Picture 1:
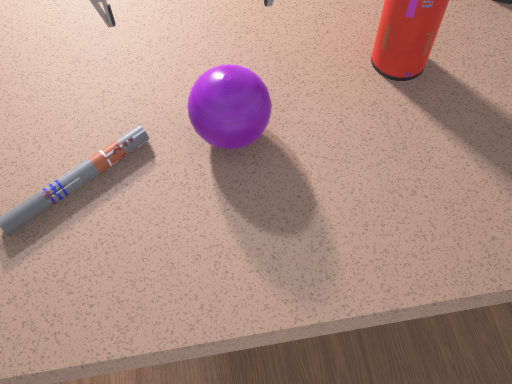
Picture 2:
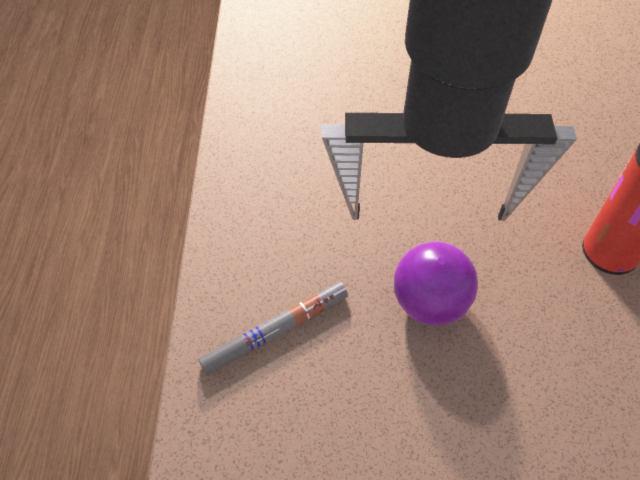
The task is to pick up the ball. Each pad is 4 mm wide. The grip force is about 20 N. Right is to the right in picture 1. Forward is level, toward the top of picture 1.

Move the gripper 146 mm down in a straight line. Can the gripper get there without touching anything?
No.
